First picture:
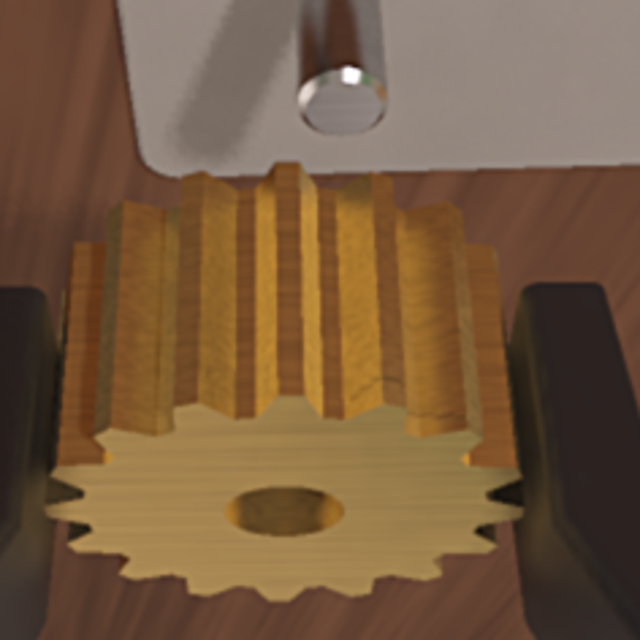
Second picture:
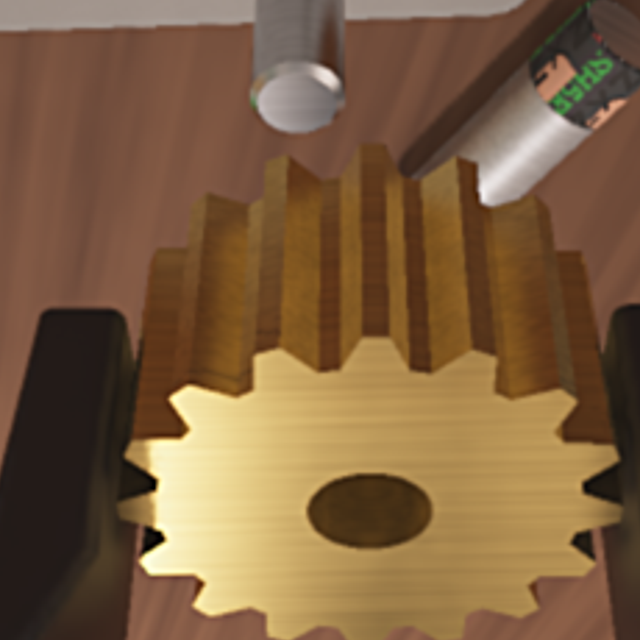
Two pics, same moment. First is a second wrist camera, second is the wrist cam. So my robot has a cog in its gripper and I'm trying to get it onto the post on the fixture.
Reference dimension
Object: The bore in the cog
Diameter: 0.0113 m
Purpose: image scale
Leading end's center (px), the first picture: [281, 297]
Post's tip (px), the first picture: [343, 109]
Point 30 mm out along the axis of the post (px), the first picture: [354, 312]
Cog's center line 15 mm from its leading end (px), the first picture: [283, 427]
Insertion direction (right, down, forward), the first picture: [0.00, -0.79, 0.62]
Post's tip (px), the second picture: [297, 103]
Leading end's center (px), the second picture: [367, 319]
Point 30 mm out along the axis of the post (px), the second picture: [291, 313]
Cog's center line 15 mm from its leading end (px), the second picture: [368, 434]
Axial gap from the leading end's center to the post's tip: 29.4 mm
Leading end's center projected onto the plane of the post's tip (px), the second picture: [364, 115]
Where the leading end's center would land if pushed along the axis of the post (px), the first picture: [279, 98]
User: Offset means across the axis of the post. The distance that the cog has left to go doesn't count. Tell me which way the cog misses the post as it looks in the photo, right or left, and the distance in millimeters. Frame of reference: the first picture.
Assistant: Left, 7.4 millimeters
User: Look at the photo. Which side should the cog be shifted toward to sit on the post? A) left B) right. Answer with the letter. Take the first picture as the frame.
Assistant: B
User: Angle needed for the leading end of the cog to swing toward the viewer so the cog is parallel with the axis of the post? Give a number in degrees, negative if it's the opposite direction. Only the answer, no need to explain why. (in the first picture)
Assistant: -6
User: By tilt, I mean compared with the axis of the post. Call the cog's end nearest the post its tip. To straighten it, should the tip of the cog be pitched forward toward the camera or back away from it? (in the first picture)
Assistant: The tip should be pitched back away from the camera.
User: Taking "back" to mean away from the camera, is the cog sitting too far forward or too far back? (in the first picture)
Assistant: too far forward
